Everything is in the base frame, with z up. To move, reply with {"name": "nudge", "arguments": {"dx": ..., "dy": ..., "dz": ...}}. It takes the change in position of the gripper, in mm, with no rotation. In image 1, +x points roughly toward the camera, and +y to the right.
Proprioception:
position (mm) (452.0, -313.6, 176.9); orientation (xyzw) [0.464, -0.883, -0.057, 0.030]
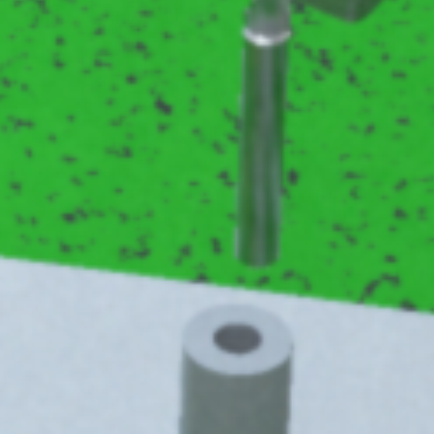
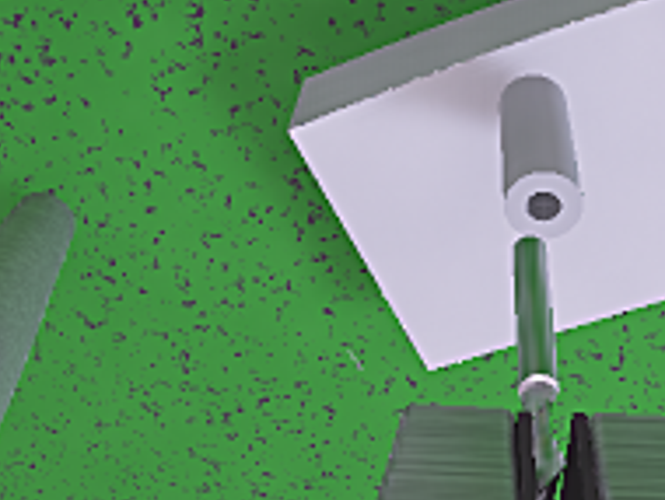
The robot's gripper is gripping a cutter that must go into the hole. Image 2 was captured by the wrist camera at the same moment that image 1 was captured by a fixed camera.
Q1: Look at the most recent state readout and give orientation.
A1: [0.464, -0.883, -0.057, 0.030]

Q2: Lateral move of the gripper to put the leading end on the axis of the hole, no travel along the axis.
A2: {"name": "nudge", "arguments": {"dx": -2.3, "dy": -1.3, "dz": 0.0}}
